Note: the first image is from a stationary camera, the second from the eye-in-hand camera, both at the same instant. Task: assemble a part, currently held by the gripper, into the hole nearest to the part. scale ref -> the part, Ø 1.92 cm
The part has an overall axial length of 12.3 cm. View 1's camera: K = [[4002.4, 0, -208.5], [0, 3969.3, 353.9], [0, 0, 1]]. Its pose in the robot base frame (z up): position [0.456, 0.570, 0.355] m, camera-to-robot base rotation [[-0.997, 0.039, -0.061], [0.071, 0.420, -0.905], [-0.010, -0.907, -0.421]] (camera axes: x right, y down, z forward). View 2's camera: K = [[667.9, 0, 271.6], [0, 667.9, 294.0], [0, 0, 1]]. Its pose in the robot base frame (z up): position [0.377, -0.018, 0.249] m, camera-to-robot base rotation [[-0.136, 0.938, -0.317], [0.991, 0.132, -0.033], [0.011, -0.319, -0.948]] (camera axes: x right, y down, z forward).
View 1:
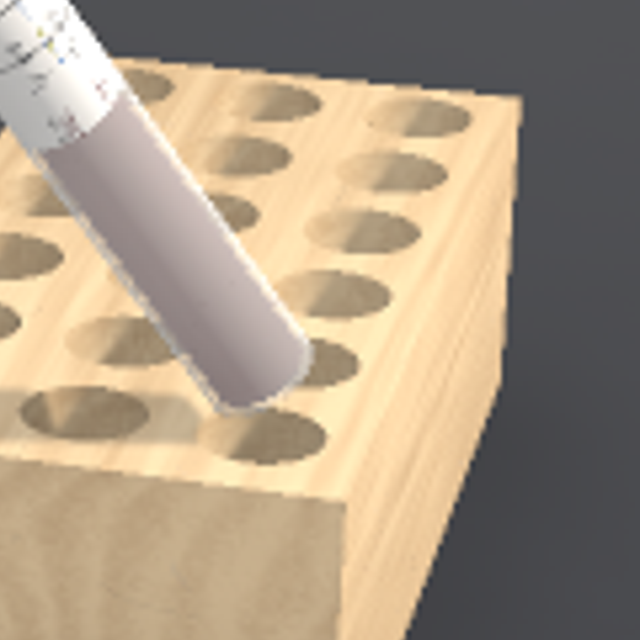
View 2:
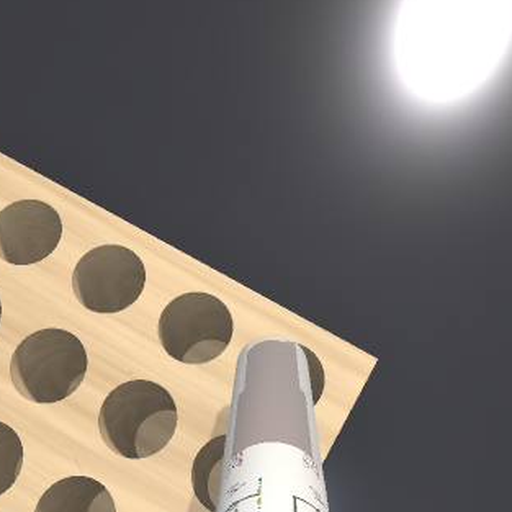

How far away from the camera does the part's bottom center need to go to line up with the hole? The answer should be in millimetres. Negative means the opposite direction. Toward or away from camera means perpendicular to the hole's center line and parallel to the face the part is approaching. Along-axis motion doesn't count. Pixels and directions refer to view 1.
-4.4

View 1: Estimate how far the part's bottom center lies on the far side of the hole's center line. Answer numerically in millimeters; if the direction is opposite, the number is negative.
+4.4

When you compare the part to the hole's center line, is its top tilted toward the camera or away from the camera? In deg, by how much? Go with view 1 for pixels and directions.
12° toward

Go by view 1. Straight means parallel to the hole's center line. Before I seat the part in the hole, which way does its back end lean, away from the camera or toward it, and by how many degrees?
Toward the camera, by 12 degrees.

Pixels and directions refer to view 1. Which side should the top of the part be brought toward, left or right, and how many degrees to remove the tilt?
Right, 32°

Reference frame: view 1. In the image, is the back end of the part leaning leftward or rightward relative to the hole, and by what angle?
Leftward, 32°
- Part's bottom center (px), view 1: [265, 379]
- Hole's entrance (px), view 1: [261, 435]
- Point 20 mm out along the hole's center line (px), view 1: [265, 326]
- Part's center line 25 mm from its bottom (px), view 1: [187, 272]
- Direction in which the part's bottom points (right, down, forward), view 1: [0.56, 0.70, 0.44]
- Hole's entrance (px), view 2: [286, 378]
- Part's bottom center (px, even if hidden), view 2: [272, 366]
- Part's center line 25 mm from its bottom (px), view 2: [272, 405]
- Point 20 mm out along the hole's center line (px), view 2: [288, 362]
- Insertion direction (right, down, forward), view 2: [-0.01, 0.32, 0.95]
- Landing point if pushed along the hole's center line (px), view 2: [271, 372]
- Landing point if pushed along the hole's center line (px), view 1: [263, 423]

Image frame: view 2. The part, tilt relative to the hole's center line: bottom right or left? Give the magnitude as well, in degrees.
0°

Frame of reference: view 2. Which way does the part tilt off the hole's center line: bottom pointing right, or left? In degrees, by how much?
0°

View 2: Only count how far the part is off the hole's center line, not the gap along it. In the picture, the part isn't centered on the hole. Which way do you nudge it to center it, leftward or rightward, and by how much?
Rightward, 4.1 mm

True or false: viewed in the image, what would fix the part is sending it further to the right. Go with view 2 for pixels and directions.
True
